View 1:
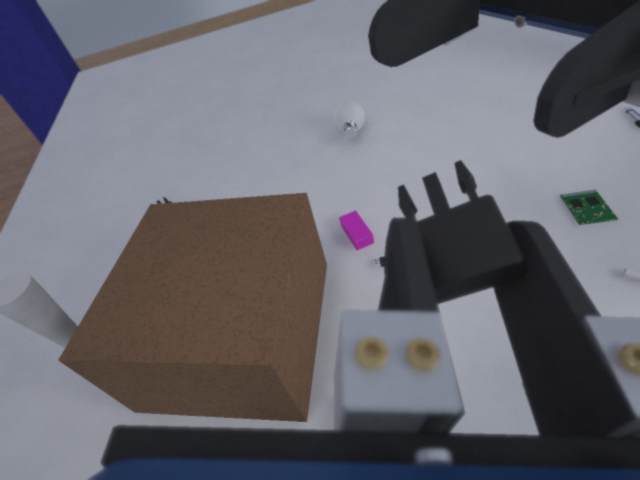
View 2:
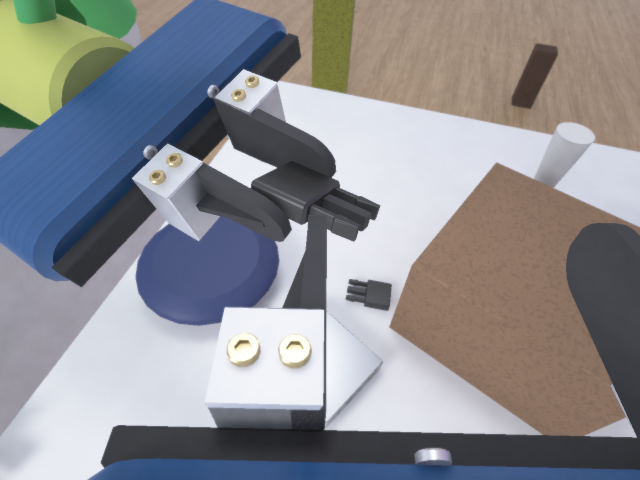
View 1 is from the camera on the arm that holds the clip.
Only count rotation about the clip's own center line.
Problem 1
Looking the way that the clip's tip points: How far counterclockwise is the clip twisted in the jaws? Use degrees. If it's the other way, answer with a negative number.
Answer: 31
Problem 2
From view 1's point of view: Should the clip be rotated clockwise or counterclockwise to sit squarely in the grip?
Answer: clockwise
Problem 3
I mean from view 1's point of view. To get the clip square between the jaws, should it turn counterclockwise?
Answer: no
